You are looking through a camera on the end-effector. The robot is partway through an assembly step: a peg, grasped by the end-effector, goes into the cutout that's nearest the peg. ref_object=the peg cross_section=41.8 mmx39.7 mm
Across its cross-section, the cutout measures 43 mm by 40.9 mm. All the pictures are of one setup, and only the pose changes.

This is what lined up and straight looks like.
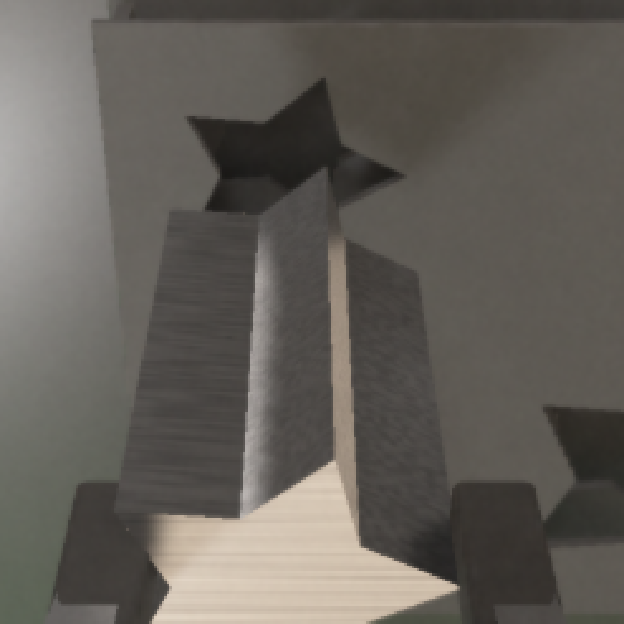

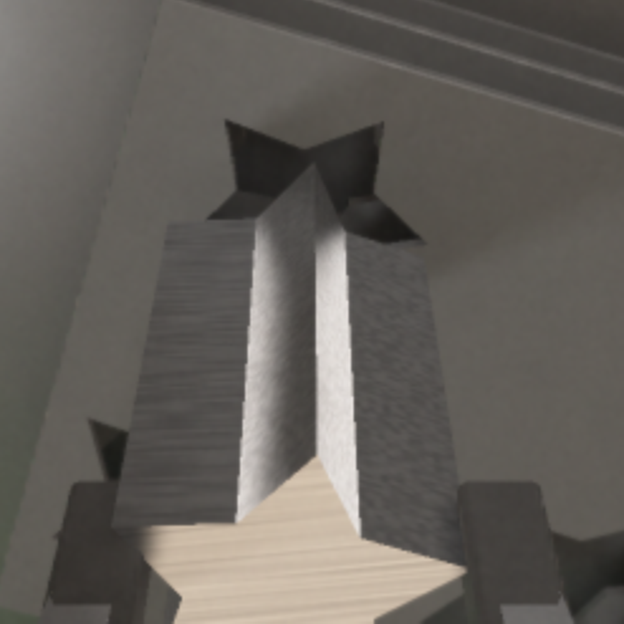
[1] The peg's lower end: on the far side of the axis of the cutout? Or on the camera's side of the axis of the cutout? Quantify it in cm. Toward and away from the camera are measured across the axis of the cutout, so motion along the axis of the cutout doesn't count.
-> Far side, 0.34 cm
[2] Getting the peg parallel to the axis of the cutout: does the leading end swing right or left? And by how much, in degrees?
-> Right, 3 degrees
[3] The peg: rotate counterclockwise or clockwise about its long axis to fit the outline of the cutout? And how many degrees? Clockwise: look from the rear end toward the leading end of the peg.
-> Clockwise, 25 degrees

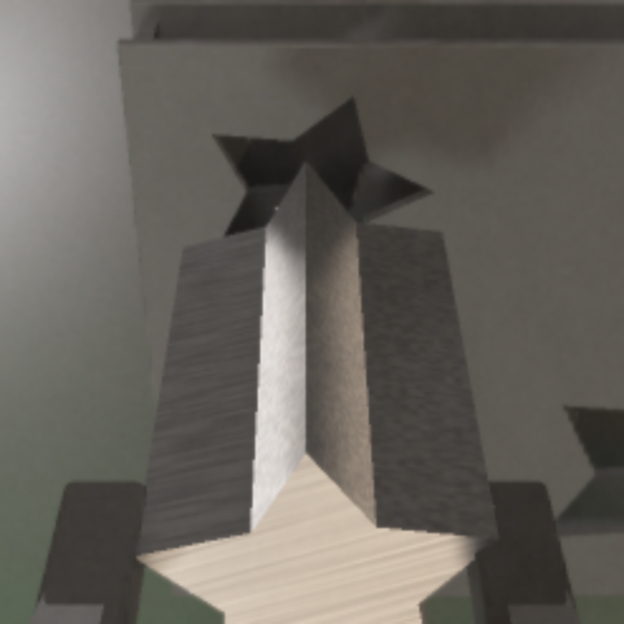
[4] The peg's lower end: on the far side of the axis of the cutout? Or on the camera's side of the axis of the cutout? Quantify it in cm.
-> Camera's side, 0.34 cm
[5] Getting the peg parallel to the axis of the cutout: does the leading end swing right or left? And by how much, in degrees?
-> 0 degrees
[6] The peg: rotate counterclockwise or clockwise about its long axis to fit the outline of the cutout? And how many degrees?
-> Clockwise, 22 degrees

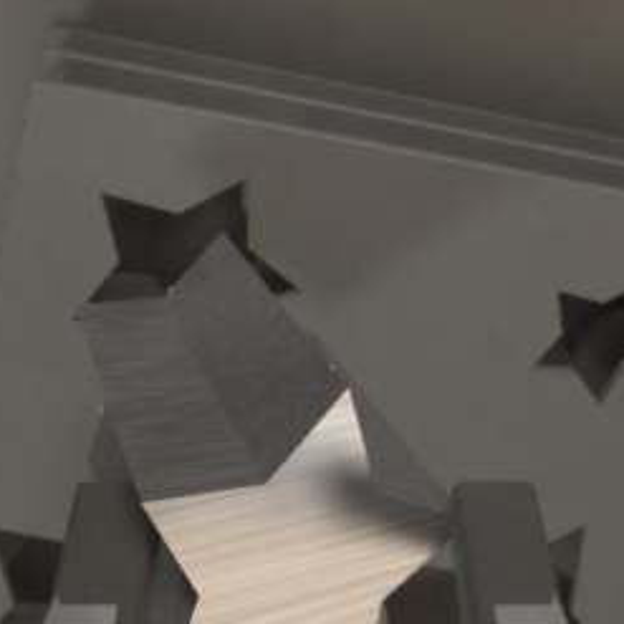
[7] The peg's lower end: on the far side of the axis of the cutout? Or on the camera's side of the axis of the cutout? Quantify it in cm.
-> Far side, 0.25 cm
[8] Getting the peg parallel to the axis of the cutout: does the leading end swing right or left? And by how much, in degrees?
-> Right, 12 degrees
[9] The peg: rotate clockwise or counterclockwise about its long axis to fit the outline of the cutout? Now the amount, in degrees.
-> Clockwise, 15 degrees

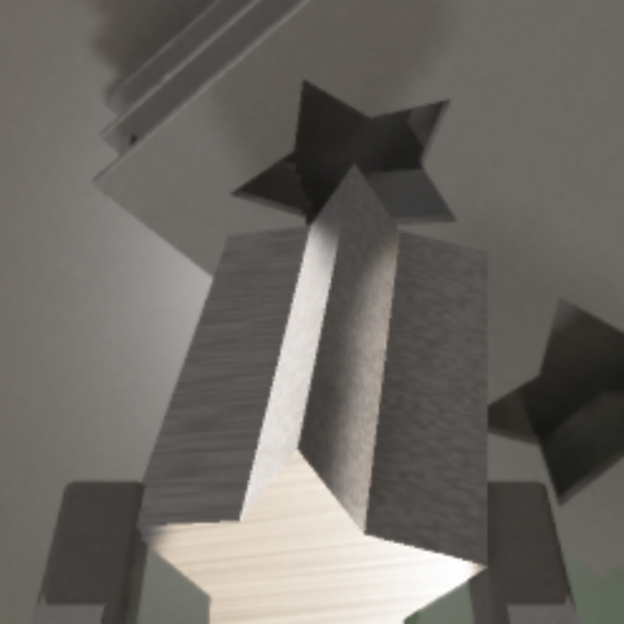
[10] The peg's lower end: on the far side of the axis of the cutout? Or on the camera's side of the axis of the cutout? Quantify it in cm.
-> Far side, 0.44 cm
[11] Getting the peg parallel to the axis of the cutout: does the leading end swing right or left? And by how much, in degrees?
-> Left, 14 degrees
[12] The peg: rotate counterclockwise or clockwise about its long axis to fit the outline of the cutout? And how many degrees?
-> Counterclockwise, 22 degrees

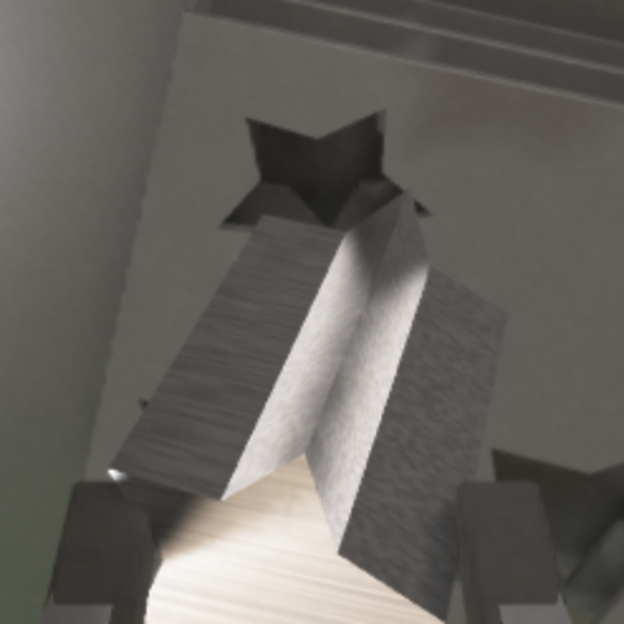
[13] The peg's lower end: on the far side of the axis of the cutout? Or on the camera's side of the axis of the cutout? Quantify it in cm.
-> Camera's side, 0.44 cm
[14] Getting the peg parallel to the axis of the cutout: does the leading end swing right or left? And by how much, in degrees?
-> Left, 17 degrees
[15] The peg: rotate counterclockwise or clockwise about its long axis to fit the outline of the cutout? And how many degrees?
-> Clockwise, 17 degrees

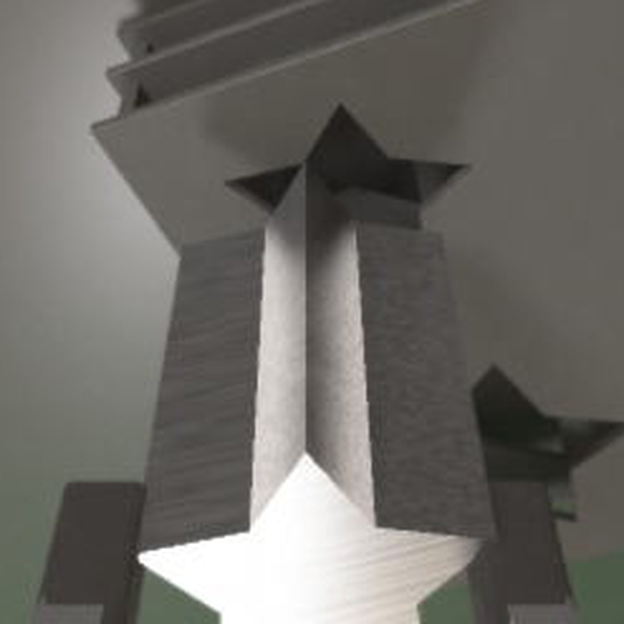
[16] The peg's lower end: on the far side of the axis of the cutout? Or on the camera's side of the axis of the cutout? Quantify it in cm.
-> Far side, 0.18 cm
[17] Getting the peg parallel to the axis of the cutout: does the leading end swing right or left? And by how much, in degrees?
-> Right, 1 degree
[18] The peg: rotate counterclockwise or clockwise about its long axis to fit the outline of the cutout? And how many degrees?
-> Counterclockwise, 2 degrees

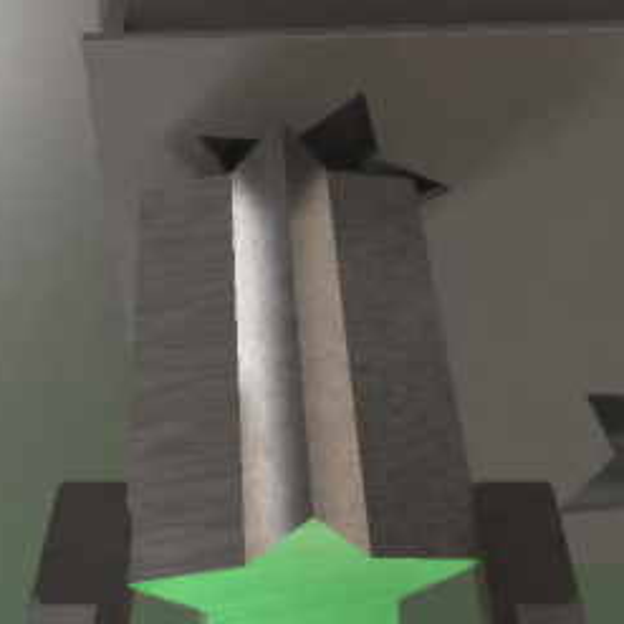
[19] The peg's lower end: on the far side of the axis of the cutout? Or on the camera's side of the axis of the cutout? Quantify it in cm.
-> Camera's side, 0.09 cm
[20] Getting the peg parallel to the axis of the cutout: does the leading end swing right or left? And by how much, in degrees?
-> Right, 2 degrees
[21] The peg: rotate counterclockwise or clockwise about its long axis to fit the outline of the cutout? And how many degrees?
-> Clockwise, 16 degrees
